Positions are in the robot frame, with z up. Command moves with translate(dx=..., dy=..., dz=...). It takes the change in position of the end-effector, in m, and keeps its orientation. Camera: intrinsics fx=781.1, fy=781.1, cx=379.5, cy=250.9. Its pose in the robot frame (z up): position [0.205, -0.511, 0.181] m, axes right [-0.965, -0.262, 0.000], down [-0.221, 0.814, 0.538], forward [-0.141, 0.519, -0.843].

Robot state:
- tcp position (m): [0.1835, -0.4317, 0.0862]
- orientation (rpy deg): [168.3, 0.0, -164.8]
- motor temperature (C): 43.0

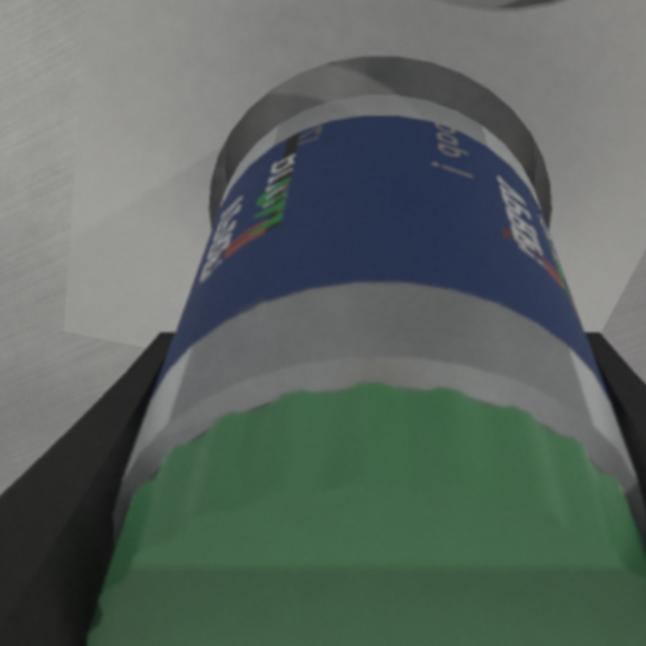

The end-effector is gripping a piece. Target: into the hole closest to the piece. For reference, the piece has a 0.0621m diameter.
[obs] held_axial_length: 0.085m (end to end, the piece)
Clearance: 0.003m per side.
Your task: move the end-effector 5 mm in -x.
translate(dx=-0.0050, dy=0.0000, dz=0.0000)
